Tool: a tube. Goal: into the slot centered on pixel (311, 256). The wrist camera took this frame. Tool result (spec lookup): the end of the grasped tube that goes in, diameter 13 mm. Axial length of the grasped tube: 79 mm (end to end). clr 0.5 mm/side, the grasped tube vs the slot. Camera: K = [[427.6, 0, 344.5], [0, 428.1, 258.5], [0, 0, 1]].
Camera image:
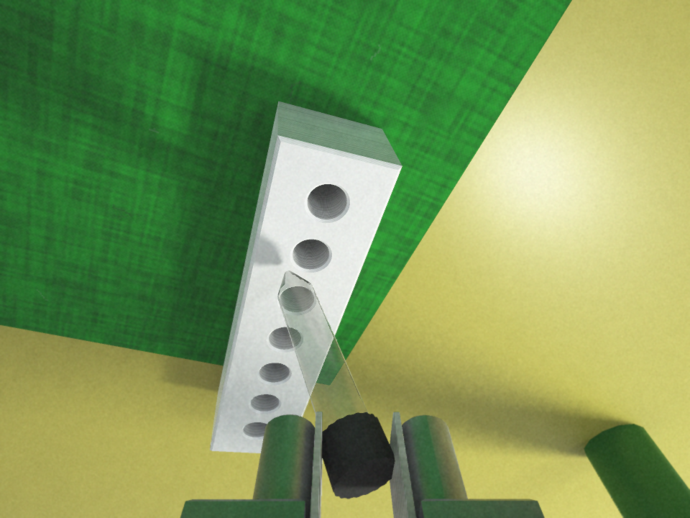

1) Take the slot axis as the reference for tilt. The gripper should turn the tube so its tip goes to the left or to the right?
So the tip goes to the right.
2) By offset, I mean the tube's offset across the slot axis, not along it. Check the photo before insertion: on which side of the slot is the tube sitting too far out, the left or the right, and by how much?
The left, 8.8 mm
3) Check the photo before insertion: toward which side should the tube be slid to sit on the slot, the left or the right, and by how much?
The right, 8.8 mm
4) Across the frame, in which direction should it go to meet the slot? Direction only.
right
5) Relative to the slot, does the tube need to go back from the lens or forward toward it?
Forward toward the lens, 4.0 mm.
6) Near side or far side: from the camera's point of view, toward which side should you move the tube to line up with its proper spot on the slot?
Near side
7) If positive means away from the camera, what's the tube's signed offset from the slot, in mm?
+4.0 mm
